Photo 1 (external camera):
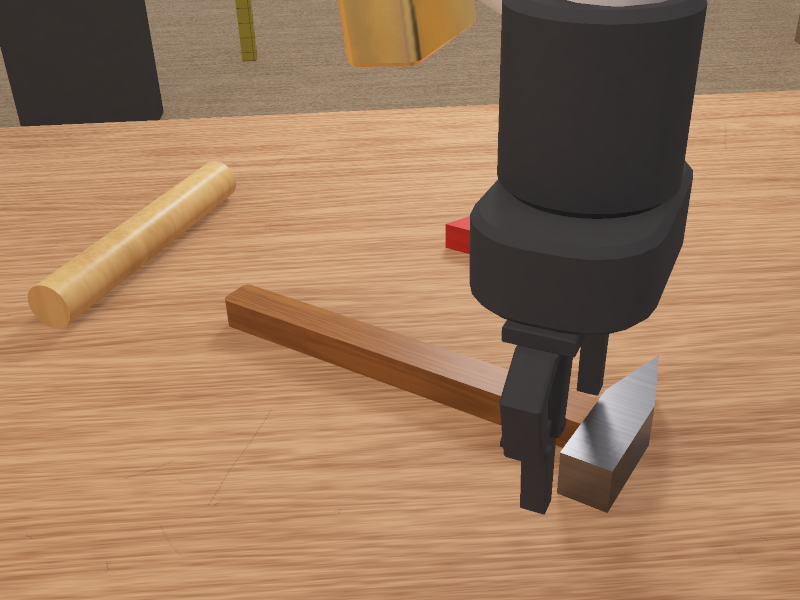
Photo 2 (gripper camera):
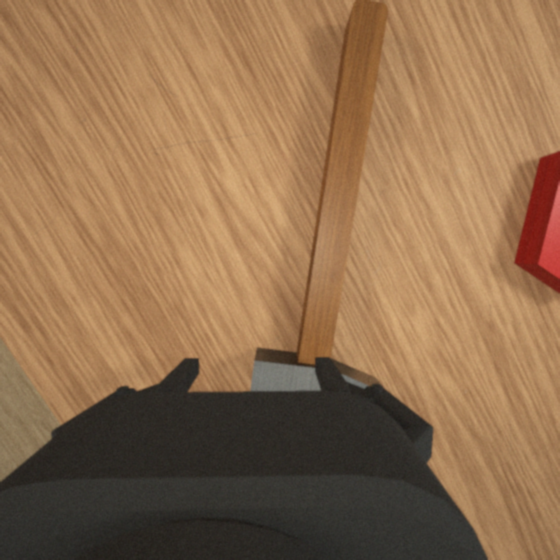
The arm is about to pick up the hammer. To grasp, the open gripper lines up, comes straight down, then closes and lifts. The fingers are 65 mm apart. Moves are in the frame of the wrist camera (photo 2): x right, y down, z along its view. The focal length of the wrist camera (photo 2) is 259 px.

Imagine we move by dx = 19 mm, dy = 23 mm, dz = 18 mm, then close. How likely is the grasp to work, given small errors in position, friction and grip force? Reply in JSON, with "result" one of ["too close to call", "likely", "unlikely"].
{"result": "unlikely"}
